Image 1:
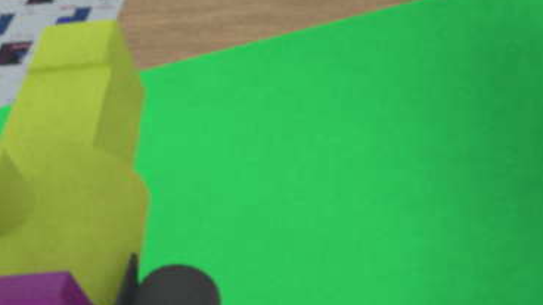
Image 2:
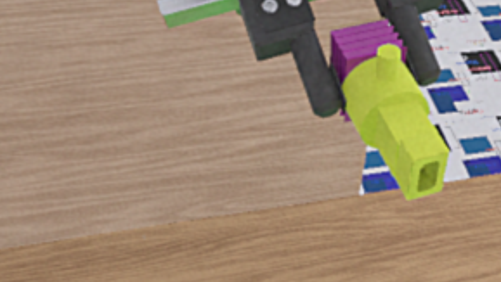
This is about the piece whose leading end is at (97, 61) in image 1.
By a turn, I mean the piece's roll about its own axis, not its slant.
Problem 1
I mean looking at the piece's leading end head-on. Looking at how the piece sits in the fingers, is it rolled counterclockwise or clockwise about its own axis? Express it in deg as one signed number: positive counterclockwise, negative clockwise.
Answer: -7
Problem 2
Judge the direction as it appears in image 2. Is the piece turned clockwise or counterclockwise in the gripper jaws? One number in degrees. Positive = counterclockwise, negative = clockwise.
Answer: -7
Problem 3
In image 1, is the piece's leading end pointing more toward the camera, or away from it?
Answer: away
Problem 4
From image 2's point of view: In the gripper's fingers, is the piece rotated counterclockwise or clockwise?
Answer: clockwise
